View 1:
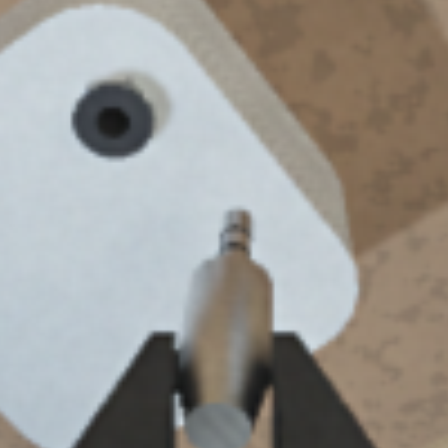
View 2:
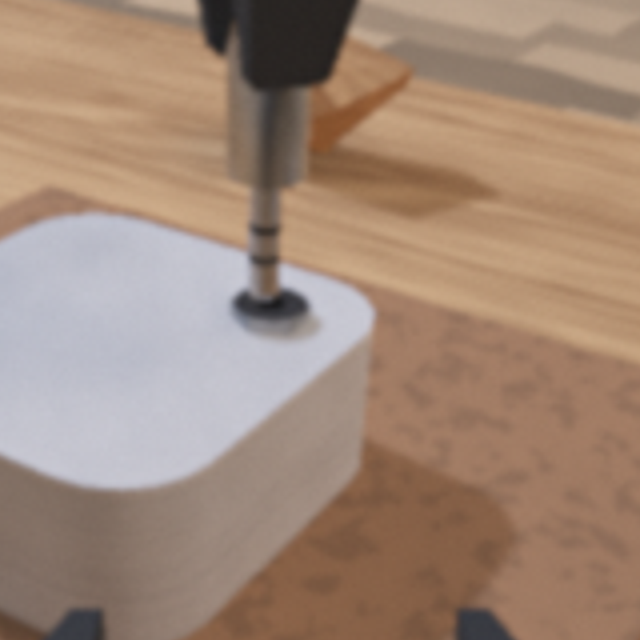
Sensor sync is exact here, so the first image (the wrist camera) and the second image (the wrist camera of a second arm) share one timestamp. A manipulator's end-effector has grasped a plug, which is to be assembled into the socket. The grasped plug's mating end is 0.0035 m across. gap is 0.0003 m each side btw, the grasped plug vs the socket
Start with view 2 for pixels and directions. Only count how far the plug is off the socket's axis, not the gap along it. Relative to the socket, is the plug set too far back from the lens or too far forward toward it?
Too far forward toward the lens, 16.5 mm.

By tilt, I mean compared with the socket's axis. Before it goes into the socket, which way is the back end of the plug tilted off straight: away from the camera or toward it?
The back end is tilted 2° away from the camera.

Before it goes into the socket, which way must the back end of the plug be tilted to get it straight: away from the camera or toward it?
The back end must be tilted 2° toward the camera.

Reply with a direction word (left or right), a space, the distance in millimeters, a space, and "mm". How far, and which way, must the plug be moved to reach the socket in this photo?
right 0.9 mm

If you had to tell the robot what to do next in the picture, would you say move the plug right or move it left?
I'd say move it right.
